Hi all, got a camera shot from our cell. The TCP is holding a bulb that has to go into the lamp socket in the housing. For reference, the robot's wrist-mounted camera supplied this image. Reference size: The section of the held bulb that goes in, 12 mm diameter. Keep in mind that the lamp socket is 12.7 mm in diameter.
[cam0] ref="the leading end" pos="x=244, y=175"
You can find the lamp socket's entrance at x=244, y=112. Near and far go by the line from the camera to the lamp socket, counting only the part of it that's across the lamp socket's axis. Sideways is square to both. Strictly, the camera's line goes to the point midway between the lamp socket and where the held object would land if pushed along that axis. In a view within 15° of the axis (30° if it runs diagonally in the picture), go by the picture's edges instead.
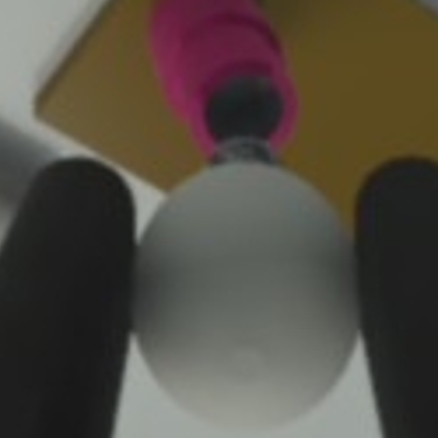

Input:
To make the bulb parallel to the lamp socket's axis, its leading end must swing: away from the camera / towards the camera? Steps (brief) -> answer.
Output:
Leading end at x=244, y=175
30 mm back along its center line: x=245, y=302
If it were straight, that would be at x=310, y=329
The difference has a component of 47.3 px towards the camera
At about 7.63 px/mm, that's 47.3 / 7.63 = 6.2 mm
Its rear end leans asin(6.2 / 30) = 12° that way, so its leading end points away from the camera
Answer: towards
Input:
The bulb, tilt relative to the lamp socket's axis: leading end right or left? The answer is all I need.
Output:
right
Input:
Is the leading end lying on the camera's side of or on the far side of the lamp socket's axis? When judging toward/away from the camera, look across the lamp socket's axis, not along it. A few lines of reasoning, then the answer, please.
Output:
Leading end at x=244, y=175, lamp socket at x=244, y=112
Gap along the axis ≈ 10.5 mm
Pushed straight in, it lands at x=227, y=136
Its miss has a component of 13.5 px away from the camera
Scale that way ≈ 5.83 px/mm
Offset = 13.5 / 5.83 = 2.3 mm
Answer: far side
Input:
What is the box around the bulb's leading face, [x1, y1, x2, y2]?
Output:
[203, 135, 284, 215]
